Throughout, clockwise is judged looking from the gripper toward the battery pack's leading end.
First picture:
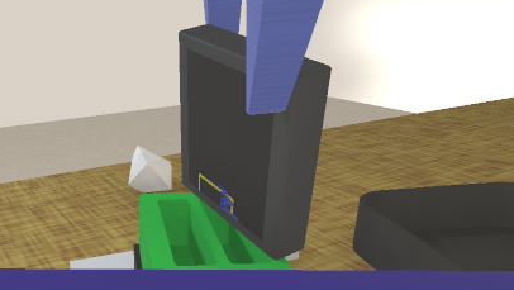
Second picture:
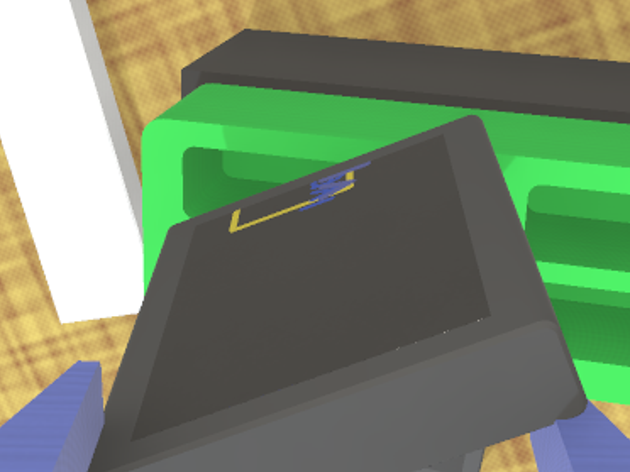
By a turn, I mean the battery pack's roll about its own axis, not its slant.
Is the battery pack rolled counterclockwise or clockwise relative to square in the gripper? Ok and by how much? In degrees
24° counterclockwise
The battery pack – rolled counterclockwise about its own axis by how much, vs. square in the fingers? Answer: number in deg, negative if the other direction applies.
24
